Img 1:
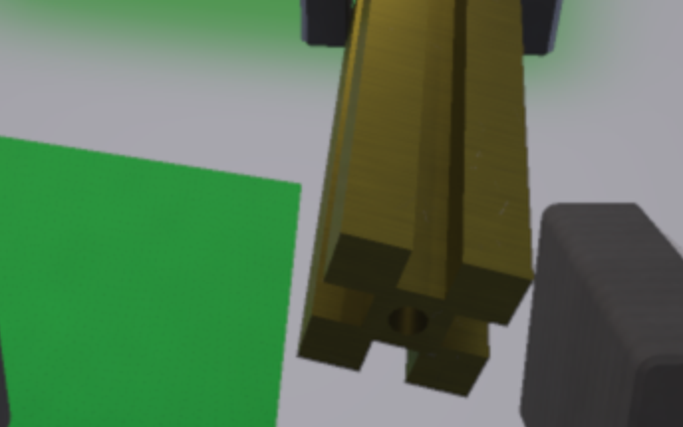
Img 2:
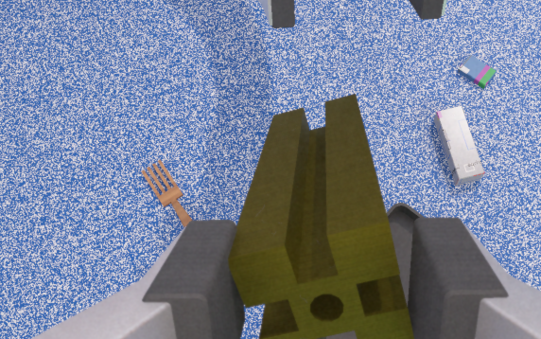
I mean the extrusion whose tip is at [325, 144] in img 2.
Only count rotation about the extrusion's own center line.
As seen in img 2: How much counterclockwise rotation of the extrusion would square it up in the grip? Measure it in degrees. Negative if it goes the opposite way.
-14

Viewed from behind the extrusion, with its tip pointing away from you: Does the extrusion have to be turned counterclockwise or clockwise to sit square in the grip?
Clockwise

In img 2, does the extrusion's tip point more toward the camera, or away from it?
Away

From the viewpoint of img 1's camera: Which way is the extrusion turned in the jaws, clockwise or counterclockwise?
Clockwise

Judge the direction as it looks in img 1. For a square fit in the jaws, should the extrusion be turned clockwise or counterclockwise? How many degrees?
Counterclockwise, 14°
